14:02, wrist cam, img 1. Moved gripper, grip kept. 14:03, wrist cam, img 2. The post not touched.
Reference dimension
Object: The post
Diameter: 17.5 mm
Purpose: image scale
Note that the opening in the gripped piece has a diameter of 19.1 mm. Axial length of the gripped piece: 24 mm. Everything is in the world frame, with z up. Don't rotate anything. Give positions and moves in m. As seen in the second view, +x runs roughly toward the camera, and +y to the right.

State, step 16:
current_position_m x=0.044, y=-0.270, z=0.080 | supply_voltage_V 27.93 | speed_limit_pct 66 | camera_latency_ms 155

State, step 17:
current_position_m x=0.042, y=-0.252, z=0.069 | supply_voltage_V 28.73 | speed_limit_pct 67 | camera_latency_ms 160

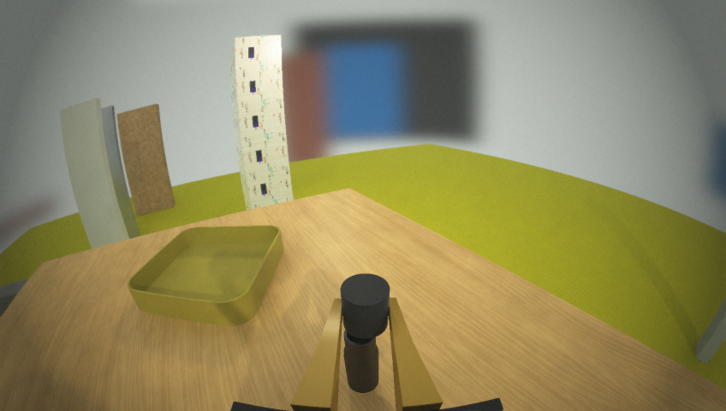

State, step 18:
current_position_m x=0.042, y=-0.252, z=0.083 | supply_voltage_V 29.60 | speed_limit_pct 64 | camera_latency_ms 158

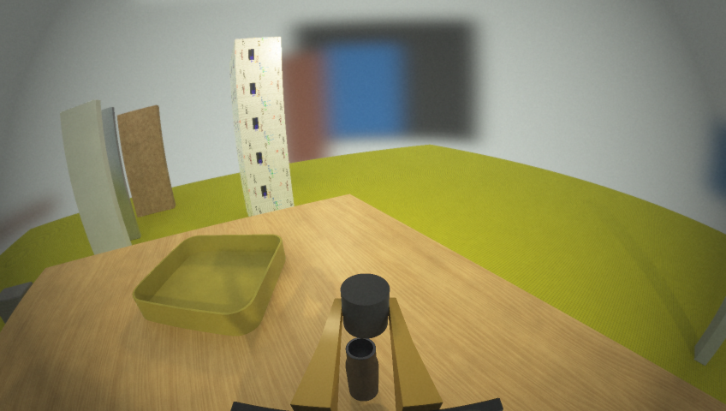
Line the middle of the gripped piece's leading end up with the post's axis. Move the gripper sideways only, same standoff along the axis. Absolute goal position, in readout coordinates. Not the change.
x=0.043, y=-0.255, z=0.083
